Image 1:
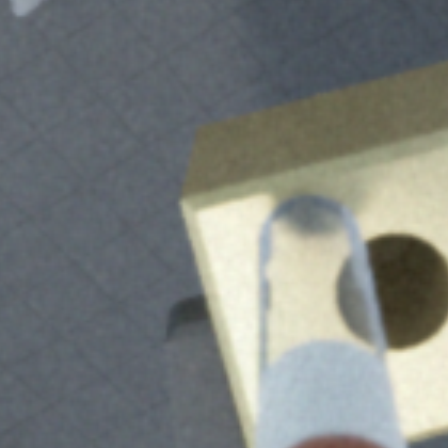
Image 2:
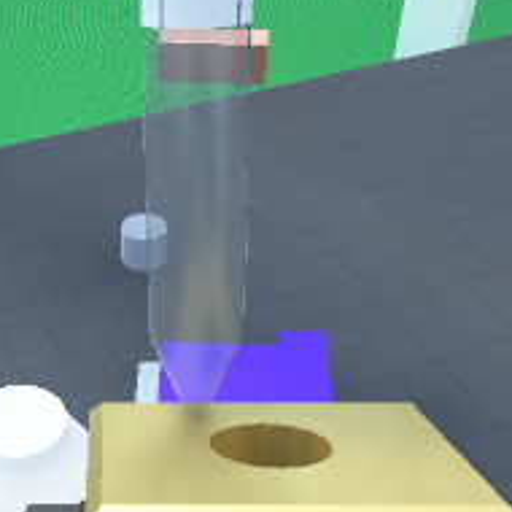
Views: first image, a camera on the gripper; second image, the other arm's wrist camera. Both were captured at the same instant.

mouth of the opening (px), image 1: [395, 292]
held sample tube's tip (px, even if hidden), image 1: [306, 212]
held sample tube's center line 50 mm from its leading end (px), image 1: [324, 386]
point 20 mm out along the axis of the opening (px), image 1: [412, 334]
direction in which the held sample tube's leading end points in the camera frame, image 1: [-0.01, -0.26, 0.96]
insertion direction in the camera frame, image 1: [-0.01, -0.12, 0.99]
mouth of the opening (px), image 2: [270, 444]
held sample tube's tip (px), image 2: [196, 408]
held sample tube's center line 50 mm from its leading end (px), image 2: [196, 50]
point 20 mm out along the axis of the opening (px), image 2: [278, 297]
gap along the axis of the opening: 0 mm
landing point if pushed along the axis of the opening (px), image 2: [196, 411]
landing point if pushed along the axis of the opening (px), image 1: [306, 211]
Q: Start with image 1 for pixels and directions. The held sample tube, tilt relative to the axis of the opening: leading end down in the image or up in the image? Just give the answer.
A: up
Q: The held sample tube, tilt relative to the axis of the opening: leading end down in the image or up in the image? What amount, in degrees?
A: up, 9°
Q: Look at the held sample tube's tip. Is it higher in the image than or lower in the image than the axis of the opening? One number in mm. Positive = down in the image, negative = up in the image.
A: -11
